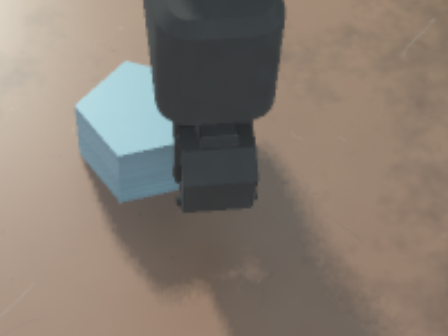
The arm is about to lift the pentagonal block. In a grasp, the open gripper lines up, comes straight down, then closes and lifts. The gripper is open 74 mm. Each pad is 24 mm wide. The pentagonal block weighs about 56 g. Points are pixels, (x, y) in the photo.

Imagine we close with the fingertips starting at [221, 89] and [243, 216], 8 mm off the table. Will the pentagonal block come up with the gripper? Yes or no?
No
